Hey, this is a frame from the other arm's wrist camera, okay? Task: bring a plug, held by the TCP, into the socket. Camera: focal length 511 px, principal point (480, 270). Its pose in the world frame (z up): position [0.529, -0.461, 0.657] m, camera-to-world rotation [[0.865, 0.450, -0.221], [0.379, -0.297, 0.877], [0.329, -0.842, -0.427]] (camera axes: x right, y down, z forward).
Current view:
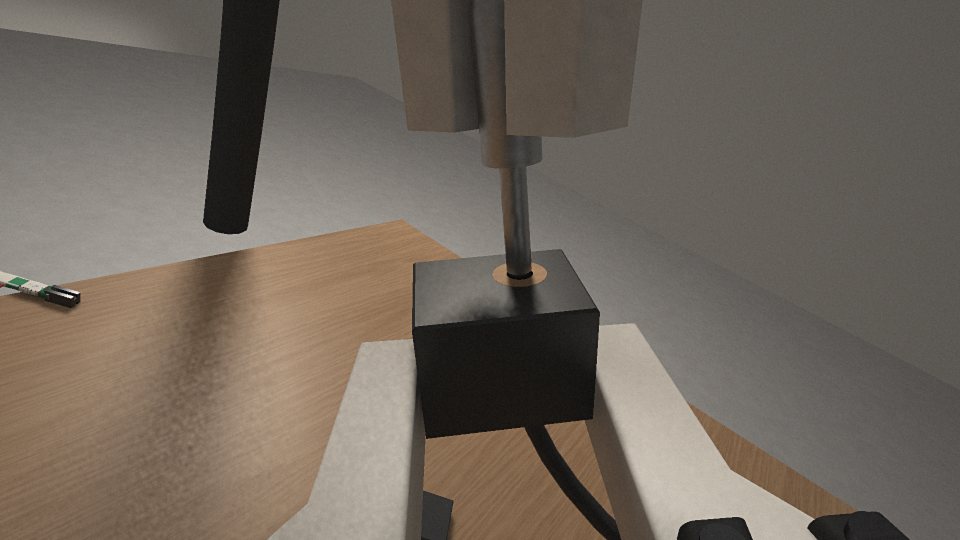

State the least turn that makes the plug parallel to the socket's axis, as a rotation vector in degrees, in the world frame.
[1, 3, 1]
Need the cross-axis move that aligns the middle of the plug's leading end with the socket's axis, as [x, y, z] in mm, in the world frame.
[0.0, 0.1, 0.0]
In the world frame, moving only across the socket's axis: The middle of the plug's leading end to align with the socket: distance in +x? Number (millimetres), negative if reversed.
0.0
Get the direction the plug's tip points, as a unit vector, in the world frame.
[0.39, 0.13, -0.91]
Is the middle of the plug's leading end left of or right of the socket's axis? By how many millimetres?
0.0 mm
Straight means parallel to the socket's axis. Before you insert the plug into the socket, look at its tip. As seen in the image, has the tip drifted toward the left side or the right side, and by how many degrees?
The right side, 2 degrees
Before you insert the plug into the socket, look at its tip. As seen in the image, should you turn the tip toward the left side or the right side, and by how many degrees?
The left side, 2 degrees
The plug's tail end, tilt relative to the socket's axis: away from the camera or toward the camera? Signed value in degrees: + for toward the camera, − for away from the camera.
-2
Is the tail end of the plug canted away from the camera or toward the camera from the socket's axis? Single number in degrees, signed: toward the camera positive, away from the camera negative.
-2
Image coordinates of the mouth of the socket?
(519, 273)
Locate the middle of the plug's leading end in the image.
(519, 272)
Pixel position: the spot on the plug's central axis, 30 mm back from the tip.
(506, 72)
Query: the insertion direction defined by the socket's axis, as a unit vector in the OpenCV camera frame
[0.05, 0.89, 0.45]
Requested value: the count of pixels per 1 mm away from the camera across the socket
2.9
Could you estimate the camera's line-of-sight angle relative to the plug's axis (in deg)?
65°
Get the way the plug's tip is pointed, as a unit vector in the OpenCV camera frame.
[0.09, 0.90, 0.42]
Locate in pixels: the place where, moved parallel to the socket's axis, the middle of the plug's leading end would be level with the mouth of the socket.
(519, 274)
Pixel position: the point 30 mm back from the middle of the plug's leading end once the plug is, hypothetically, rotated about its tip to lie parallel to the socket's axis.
(515, 72)
